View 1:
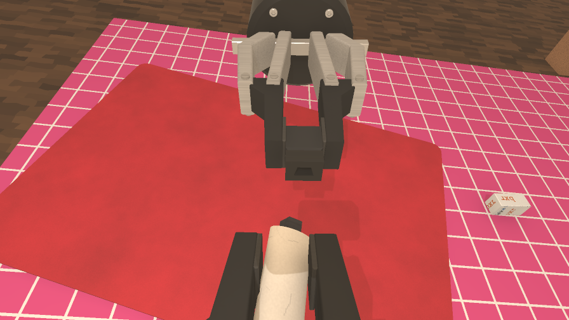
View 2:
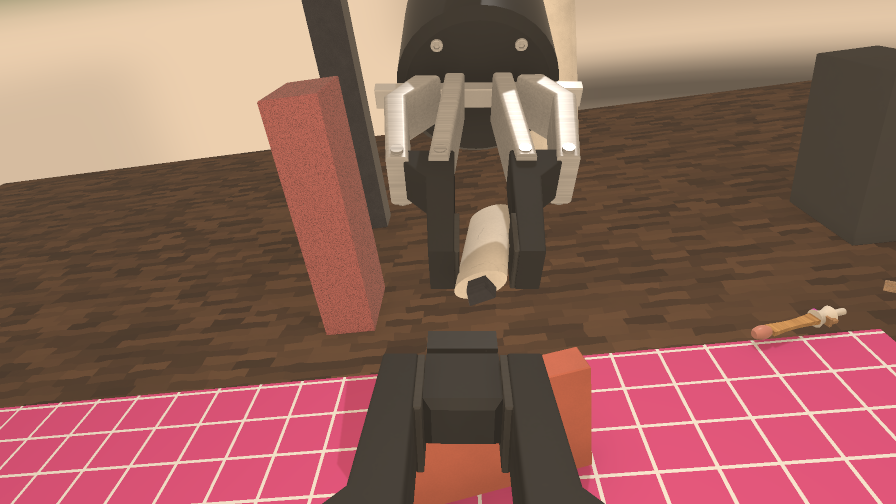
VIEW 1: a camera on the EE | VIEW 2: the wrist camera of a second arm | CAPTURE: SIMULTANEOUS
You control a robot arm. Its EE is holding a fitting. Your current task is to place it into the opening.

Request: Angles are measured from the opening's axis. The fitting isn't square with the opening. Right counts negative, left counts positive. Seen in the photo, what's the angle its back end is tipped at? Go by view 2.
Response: -7°
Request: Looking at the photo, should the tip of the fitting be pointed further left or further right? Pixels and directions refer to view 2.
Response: It should be pointed further right.
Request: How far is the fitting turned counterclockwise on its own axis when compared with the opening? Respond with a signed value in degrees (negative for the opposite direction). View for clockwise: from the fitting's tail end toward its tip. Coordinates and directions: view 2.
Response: -26
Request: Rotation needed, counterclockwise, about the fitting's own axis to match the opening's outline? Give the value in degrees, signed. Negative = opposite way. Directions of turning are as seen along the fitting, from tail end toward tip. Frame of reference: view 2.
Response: +26
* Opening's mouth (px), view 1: [303, 171]
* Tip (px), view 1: [292, 221]
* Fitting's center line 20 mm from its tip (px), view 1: [286, 271]
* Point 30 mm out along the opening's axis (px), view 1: [305, 232]
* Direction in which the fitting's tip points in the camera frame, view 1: [0.13, -0.73, 0.67]
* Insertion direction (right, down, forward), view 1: [0.01, -0.75, 0.67]
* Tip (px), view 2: [478, 295]
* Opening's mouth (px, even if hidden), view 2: [462, 352]
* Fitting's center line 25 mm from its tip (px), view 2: [485, 253]
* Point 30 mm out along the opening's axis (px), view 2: [461, 286]
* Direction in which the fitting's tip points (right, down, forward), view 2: [-0.13, 0.48, -0.86]
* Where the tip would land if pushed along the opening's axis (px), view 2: [482, 352]
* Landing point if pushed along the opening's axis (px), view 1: [292, 171]
